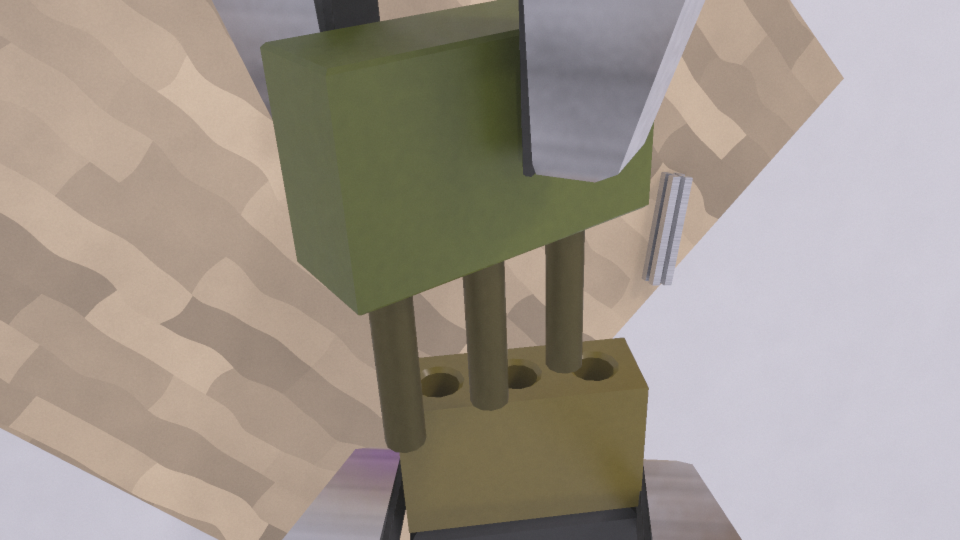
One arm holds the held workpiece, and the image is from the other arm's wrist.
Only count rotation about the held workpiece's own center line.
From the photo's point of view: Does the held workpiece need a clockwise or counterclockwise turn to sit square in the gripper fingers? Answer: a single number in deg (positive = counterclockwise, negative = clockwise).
28
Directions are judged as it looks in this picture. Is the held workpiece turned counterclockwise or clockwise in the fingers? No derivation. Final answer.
clockwise
